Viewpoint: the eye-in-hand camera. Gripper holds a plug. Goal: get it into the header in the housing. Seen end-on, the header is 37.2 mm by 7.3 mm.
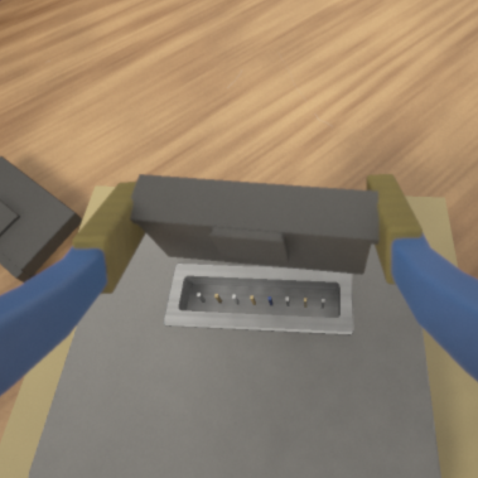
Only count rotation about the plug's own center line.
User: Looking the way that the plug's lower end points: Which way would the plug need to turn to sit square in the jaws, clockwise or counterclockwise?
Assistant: Counterclockwise
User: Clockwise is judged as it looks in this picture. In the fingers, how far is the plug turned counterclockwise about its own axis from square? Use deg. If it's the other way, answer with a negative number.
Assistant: -7
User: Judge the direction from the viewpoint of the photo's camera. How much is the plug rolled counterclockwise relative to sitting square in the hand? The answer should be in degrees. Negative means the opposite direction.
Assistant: -7
